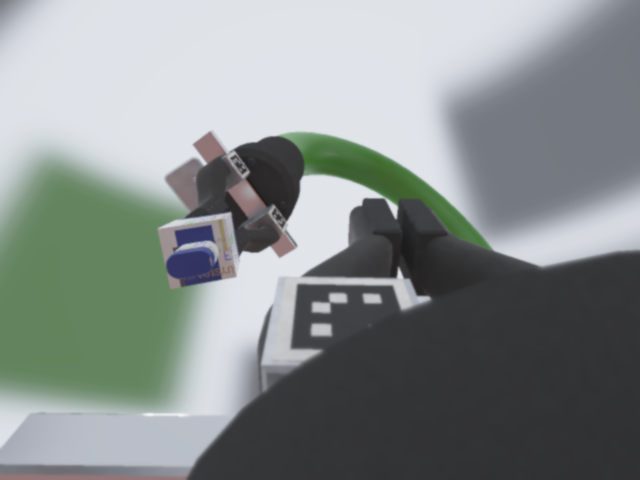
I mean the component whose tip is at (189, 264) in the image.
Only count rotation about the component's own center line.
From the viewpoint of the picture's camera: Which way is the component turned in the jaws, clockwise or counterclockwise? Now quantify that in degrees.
clockwise, 27°
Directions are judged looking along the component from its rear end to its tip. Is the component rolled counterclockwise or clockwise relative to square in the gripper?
counterclockwise
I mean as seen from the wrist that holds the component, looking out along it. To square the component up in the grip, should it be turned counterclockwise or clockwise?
clockwise
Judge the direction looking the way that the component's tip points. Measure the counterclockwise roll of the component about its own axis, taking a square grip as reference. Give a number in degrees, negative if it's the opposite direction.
27
